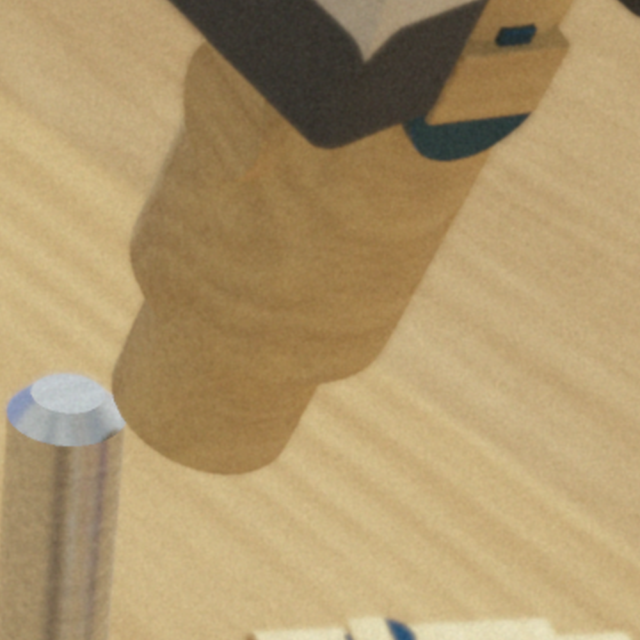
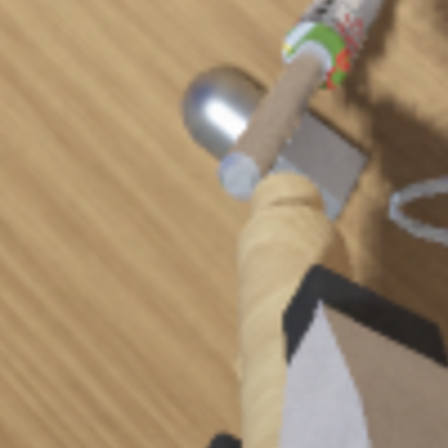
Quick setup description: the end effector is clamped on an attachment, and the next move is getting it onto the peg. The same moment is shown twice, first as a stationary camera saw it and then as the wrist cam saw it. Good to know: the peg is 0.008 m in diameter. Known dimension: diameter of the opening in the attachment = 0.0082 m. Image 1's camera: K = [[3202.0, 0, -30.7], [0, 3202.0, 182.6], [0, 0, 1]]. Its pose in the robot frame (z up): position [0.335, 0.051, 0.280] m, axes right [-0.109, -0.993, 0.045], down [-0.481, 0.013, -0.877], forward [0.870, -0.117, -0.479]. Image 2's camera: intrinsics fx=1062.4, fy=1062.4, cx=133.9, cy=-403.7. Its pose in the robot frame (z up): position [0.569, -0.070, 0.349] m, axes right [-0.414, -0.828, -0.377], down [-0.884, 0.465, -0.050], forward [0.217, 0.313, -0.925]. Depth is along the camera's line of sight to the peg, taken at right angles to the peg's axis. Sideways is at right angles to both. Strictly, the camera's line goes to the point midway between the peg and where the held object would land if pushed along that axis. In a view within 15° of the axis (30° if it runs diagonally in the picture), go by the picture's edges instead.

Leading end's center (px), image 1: (200, 404)
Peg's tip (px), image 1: (67, 393)
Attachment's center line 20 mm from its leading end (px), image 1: (306, 189)
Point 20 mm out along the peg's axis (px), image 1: (86, 125)
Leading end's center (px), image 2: (286, 205)
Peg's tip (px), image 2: (237, 181)
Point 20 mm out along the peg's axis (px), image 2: (200, 239)
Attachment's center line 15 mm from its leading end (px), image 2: (293, 270)
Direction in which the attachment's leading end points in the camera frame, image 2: [0.07, -0.09, 0.99]
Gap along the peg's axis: 0.0023 m
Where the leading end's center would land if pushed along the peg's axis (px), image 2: (290, 199)
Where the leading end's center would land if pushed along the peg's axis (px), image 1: (197, 434)
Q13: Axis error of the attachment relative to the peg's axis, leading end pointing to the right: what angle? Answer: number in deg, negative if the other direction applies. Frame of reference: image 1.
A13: -15
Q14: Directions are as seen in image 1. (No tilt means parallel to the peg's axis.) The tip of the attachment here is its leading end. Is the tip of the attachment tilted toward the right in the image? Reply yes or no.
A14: no
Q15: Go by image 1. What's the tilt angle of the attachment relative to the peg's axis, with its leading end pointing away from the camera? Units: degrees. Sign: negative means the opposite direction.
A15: 13
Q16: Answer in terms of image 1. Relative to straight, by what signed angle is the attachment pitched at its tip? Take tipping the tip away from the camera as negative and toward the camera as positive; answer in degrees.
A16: -13°
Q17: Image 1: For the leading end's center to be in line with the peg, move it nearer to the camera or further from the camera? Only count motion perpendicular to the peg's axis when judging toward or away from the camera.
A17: Further
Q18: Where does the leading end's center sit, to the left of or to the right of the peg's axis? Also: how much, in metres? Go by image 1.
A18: Right, 0.0087 m
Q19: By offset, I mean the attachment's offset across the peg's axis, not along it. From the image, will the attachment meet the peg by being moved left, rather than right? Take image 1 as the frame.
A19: Yes
